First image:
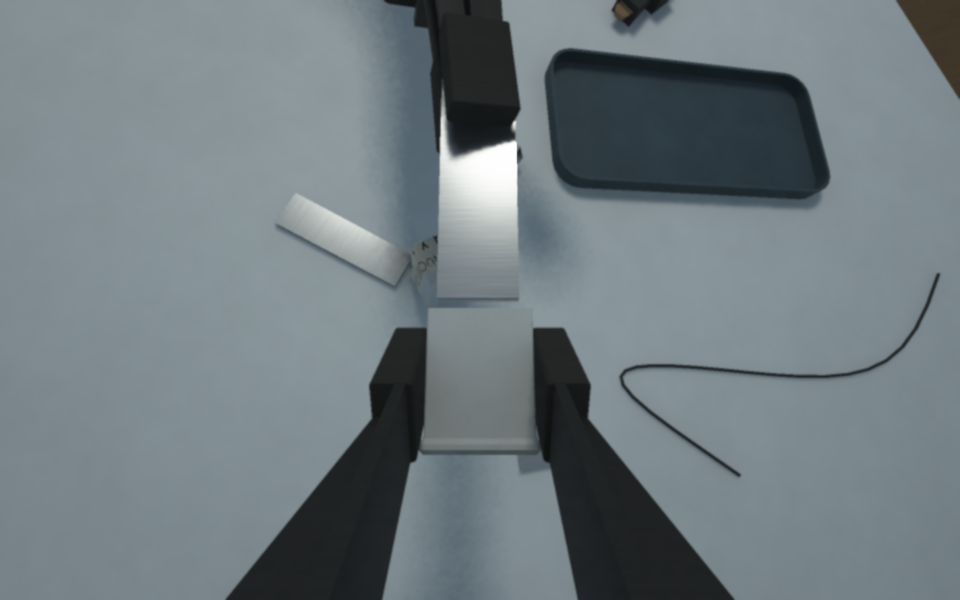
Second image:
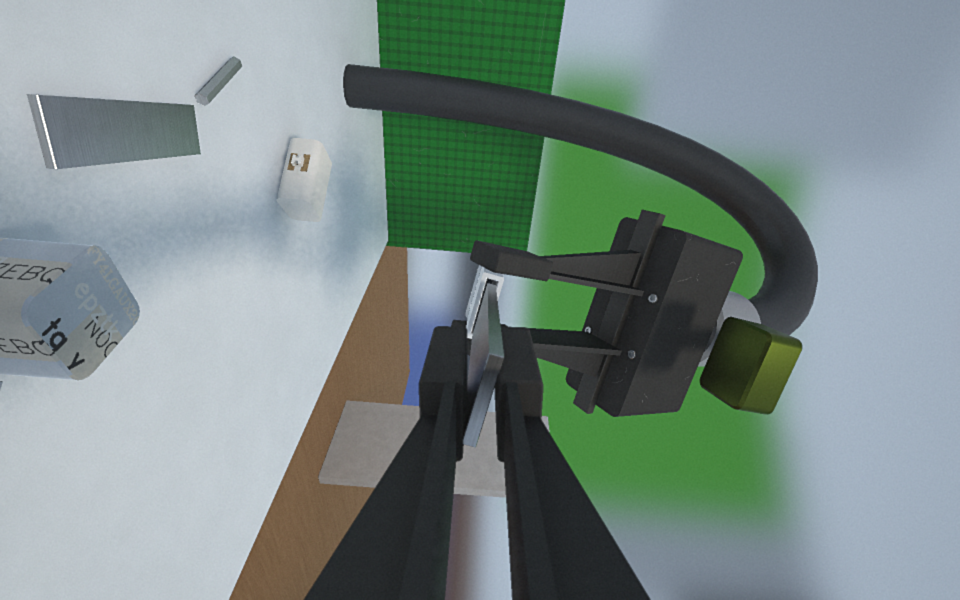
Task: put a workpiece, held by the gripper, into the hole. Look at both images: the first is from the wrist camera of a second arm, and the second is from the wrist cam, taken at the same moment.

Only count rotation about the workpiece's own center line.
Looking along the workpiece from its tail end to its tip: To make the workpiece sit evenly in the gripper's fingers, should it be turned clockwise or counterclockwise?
Counterclockwise
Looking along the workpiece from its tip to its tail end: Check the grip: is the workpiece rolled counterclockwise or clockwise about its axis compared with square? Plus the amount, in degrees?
Counterclockwise, 15 degrees
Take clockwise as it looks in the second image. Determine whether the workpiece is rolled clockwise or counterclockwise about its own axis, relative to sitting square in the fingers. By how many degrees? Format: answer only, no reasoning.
Clockwise, 15 degrees
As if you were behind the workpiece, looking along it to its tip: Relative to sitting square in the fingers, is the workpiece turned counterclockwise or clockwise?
Clockwise
